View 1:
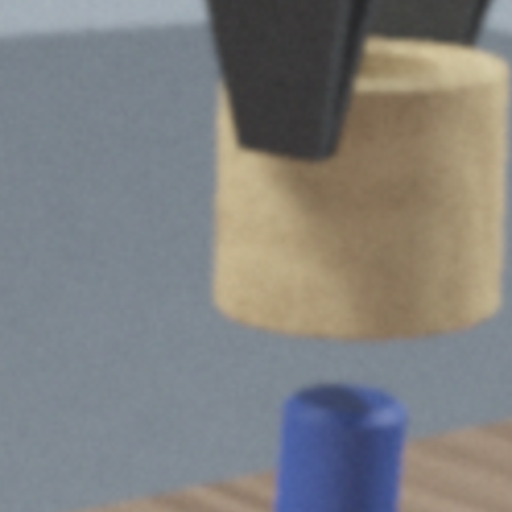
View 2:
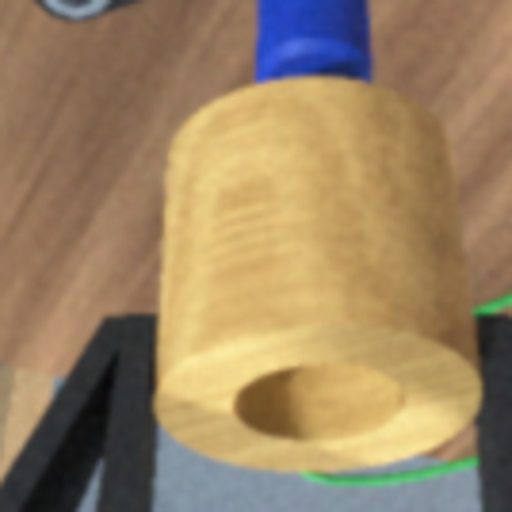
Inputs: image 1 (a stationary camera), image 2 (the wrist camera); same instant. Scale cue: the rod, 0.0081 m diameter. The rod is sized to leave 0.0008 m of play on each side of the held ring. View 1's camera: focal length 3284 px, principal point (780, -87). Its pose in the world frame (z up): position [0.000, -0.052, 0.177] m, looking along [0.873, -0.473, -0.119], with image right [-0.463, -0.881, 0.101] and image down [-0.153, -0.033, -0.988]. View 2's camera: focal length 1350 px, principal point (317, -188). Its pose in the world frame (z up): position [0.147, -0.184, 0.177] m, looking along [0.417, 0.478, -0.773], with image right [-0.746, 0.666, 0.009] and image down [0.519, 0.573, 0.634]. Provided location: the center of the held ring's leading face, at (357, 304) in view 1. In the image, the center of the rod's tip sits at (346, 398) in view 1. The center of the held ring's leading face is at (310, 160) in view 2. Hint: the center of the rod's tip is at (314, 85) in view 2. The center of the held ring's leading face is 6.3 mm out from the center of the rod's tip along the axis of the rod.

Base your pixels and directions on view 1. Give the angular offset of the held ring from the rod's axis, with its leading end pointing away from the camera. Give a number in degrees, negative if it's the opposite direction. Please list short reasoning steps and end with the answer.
If it were straight, the held ring would be seen about 76° from end-on
It's seen about 75° from end-on
Its tail end leans 76 - 75 = 1° toward the camera, so its leading end points away from the camera
So: 1

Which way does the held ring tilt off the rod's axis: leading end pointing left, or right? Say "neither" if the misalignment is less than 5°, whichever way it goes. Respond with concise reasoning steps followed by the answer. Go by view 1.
Leading end at (357, 304)
10 mm back along its center line: (362, 153)
If it were straight, that would be at (371, 153)
The difference has a component of 8.4 px left
At about 15.55 px/mm, that's 8.4 / 15.55 = 0.5 mm
Its tail end leans asin(0.5 / 10) = 3° that way, so its leading end points right
So: neither

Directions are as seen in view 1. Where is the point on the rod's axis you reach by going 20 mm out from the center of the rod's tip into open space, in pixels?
(372, 97)

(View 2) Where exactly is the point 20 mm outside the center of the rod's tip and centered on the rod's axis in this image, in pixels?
(317, 362)

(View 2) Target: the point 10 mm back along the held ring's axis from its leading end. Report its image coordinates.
(315, 305)

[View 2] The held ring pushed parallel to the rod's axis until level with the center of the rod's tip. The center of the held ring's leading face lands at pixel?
(309, 84)

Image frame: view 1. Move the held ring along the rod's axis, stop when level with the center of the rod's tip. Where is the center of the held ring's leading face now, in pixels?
(349, 397)
